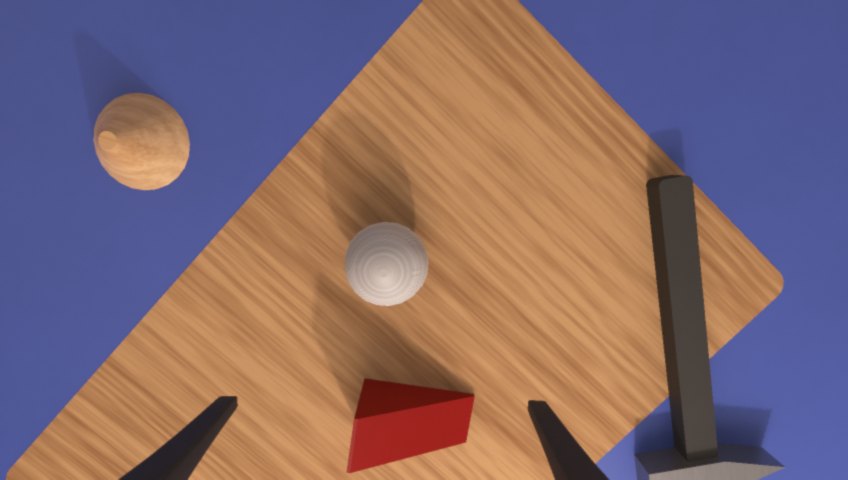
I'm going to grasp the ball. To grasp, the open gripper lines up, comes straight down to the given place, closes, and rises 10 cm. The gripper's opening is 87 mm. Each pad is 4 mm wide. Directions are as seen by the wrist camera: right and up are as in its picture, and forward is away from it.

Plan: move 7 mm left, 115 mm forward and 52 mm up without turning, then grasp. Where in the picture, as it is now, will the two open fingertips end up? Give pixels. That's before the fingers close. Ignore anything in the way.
(307, 232) and (469, 235)

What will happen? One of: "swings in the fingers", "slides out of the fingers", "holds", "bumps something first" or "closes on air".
slides out of the fingers
